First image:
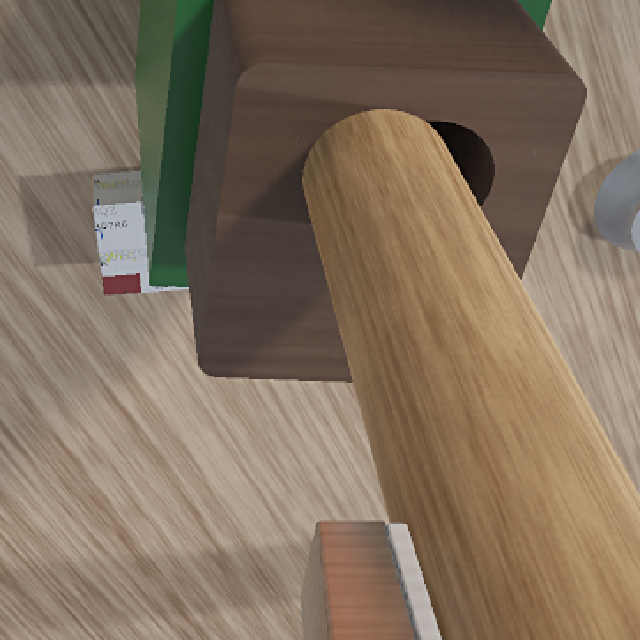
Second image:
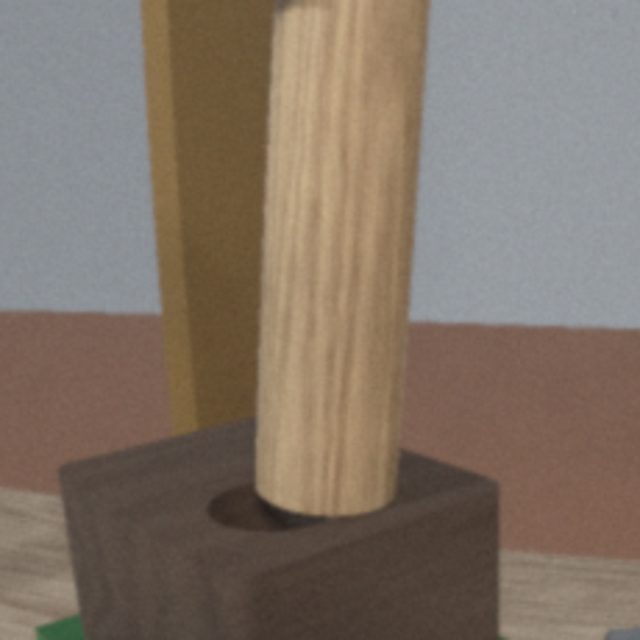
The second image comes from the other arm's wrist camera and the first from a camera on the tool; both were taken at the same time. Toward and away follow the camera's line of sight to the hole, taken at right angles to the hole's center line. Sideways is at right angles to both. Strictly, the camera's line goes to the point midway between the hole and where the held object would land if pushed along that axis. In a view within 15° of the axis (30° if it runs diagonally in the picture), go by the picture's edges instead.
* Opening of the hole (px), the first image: (420, 182)
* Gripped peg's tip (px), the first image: (375, 175)
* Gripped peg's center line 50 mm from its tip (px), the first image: (428, 308)
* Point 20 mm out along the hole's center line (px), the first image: (446, 238)
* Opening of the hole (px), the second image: (278, 503)
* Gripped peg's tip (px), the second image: (325, 485)
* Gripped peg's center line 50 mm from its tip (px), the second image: (338, 257)
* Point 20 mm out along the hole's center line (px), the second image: (271, 414)
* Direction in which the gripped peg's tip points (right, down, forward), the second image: [-0.06, 0.96, 0.26]
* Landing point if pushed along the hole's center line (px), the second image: (326, 494)
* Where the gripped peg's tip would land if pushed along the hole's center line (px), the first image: (373, 170)
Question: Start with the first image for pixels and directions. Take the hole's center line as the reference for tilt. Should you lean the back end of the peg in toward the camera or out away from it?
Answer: away
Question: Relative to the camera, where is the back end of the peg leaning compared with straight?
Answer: Toward the camera
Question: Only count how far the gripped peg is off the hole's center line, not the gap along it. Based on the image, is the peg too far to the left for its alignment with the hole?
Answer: Yes
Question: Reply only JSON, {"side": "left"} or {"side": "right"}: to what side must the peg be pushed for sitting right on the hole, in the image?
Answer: {"side": "right"}
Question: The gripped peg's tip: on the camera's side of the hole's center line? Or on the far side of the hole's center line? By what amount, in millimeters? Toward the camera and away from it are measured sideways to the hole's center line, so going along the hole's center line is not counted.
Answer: Camera's side, 7.7 mm
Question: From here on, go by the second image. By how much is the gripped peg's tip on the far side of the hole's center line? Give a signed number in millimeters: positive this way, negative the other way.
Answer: 3.7
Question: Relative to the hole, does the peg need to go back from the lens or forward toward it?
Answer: Forward toward the lens, 3.7 mm.
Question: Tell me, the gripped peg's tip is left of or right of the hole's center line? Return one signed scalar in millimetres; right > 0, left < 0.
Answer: 10.4
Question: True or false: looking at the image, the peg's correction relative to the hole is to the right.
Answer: False
